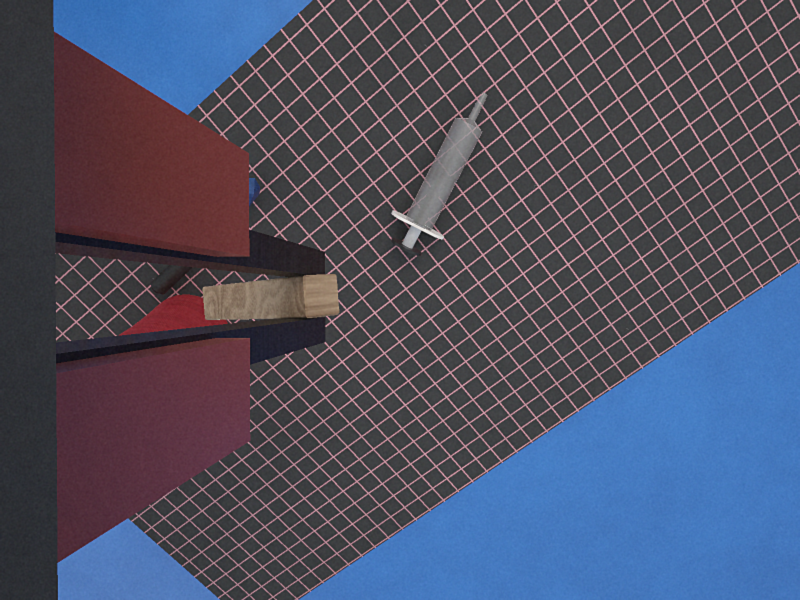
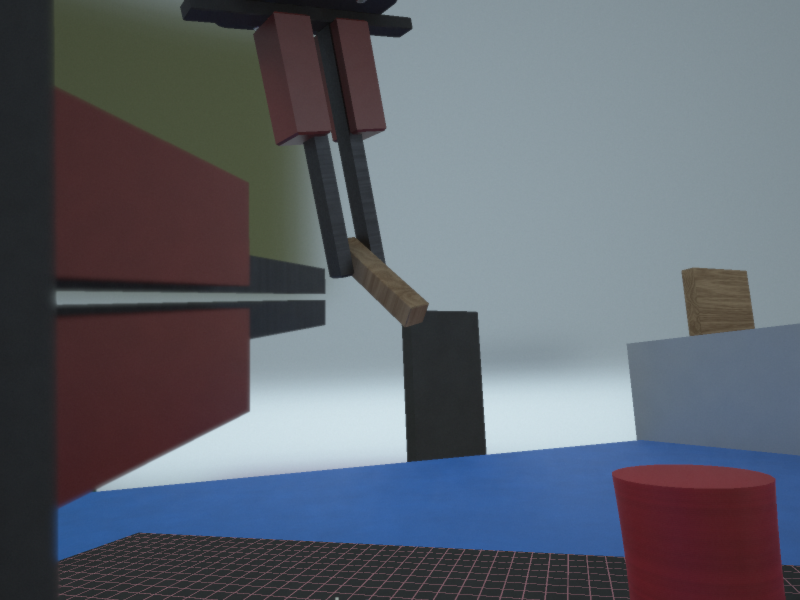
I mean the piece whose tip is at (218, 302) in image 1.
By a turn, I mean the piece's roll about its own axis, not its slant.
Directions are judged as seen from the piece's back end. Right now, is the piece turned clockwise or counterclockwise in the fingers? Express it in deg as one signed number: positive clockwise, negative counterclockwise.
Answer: -4
